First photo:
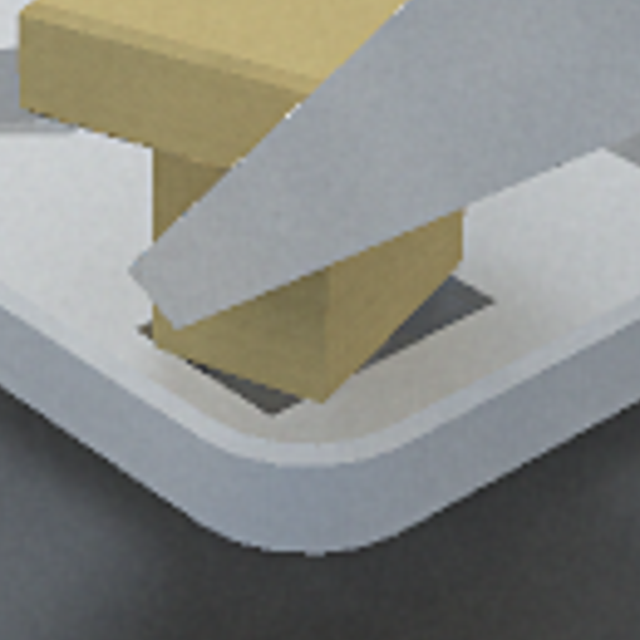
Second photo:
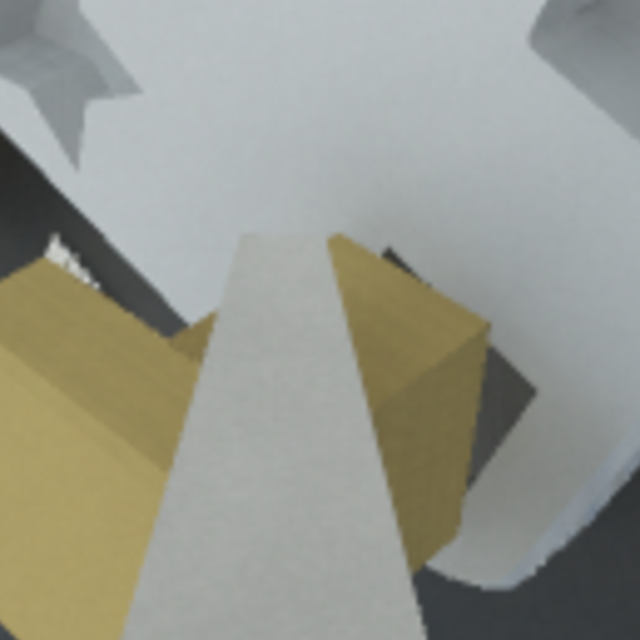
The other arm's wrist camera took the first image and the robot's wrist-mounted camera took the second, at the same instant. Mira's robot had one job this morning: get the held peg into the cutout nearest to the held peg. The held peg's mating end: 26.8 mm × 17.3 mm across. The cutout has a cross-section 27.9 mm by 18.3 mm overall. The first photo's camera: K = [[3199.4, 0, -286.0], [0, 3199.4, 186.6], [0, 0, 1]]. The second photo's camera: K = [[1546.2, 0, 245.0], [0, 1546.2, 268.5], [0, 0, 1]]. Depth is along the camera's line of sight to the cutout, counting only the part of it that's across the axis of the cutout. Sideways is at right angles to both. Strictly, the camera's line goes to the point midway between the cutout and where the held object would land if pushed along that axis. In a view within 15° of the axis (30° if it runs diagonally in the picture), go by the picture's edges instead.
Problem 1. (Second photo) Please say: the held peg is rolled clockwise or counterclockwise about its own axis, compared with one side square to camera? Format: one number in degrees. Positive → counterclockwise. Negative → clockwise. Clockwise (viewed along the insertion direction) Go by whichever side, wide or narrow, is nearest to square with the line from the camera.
32.2
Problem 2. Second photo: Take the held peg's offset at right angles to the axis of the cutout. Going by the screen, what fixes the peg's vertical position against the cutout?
Bring it lower
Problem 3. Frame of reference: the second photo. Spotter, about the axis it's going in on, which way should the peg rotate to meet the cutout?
Clockwise
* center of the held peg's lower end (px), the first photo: (309, 304)
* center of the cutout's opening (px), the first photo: (315, 315)
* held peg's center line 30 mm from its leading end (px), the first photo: (315, 18)
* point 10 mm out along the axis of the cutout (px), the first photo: (317, 223)
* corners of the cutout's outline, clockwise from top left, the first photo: (134, 329), (355, 221), (497, 300), (272, 417)
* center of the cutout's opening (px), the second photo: (410, 402)
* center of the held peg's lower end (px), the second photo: (400, 387)
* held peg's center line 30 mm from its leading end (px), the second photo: (161, 564)
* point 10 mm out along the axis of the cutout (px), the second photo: (337, 456)
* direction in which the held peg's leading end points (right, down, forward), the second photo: [0.71, -0.44, 0.55]
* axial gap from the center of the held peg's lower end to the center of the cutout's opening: 0.0001 m
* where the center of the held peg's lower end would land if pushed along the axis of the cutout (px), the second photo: (401, 386)
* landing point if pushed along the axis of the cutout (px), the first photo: (309, 305)
